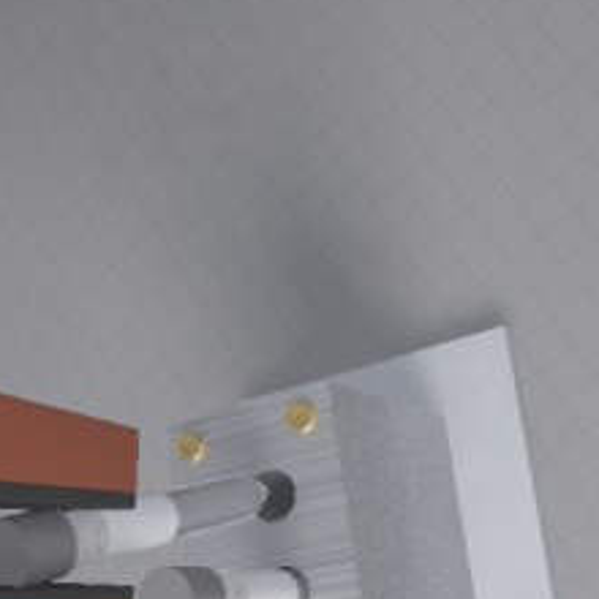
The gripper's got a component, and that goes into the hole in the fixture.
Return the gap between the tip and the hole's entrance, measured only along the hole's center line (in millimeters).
2.1
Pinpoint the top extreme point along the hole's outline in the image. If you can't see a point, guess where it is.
[275, 469]
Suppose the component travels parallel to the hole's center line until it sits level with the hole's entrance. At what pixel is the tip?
[269, 492]
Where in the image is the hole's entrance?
[272, 495]
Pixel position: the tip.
[263, 491]
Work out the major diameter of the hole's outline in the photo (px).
53
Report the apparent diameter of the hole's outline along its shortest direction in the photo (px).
47
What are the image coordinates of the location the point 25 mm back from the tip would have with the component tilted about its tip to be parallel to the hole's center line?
[186, 483]
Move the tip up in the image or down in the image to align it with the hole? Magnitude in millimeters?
0.6 mm down
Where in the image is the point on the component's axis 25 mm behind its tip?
[187, 510]
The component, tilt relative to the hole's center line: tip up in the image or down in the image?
Up
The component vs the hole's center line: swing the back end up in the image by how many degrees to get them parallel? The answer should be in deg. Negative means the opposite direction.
10
